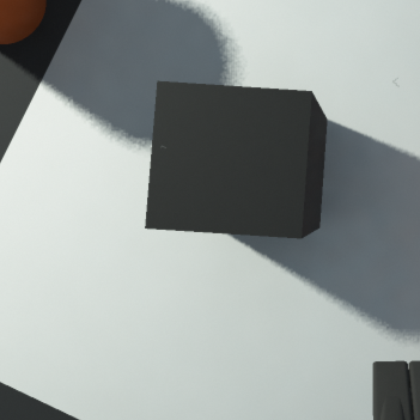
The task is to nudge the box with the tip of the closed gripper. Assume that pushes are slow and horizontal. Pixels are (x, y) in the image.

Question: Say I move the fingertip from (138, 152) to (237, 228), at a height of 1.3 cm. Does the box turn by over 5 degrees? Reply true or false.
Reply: true
